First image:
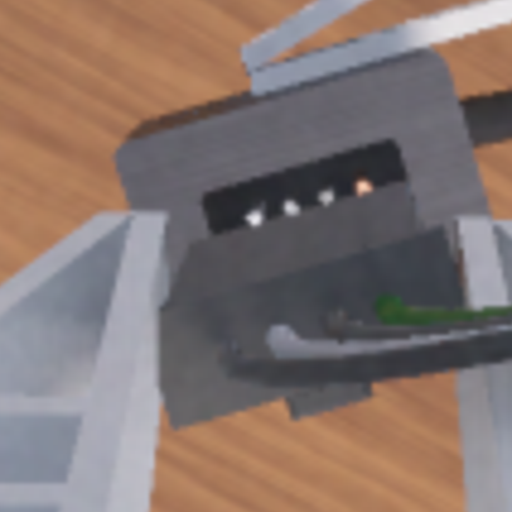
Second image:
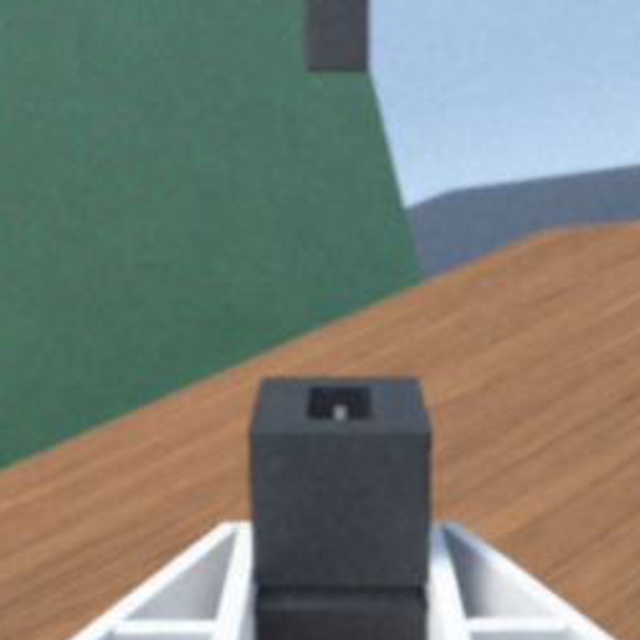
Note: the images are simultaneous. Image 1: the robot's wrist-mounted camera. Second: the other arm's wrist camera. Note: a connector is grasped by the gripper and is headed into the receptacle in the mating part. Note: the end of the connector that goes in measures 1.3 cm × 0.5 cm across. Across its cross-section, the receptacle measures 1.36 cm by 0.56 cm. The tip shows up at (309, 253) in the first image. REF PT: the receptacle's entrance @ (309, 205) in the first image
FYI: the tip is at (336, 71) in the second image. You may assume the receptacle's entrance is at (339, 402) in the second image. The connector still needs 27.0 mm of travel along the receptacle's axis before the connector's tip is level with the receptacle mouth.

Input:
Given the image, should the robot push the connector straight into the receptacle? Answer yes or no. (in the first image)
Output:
Yes. It's lined up and straight, so slide it straight in.
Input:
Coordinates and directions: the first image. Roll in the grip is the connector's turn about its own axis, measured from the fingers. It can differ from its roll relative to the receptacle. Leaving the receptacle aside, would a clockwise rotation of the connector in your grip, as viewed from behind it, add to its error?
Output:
No
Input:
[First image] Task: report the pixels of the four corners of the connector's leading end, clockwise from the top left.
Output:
(185, 243), (408, 178), (433, 262), (211, 327)
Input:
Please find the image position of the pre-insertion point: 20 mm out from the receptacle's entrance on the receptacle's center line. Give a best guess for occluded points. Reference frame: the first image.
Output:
(309, 238)
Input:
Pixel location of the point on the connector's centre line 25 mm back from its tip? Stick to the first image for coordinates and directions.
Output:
(308, 315)
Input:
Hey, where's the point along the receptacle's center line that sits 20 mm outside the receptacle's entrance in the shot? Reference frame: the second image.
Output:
(338, 162)
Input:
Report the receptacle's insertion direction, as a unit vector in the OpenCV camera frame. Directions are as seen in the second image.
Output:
[0.00, 0.94, 0.34]
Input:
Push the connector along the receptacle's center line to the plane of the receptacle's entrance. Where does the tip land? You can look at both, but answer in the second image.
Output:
(339, 402)
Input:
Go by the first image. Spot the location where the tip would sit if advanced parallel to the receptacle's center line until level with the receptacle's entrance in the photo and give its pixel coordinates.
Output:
(309, 206)
